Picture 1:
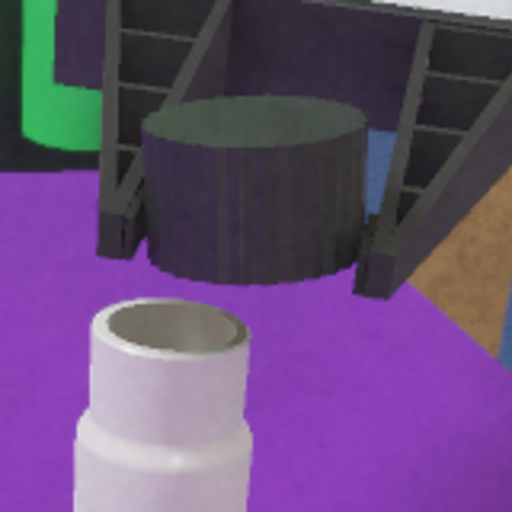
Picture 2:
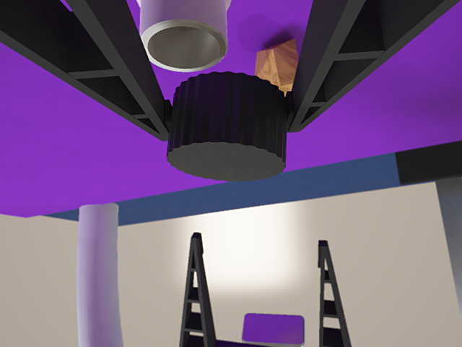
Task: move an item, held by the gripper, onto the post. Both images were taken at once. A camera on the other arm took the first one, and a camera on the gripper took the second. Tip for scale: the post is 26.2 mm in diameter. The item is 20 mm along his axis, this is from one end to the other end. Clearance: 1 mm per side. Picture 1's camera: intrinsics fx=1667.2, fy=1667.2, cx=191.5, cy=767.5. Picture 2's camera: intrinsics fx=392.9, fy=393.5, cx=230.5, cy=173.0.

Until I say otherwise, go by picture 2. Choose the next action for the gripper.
Tilt the item's back end 6° to the right, pivoting on its leading end. Move the item 13.5 mm to the left and 4.1 mm toward the viewer. Then push it straight on.
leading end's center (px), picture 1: (255, 252)
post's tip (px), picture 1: (171, 326)
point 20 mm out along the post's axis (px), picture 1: (179, 203)
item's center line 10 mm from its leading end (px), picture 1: (255, 186)
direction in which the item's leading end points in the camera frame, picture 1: [0.03, 0.83, 0.55]
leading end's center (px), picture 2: (230, 102)
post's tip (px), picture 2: (184, 49)
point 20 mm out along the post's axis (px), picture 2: (184, 110)
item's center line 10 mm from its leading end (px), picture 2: (228, 133)
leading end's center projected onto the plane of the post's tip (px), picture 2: (228, 56)
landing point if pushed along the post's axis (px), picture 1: (246, 347)
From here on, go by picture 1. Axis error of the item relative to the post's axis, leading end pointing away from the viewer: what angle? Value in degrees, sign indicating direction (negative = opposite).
-2
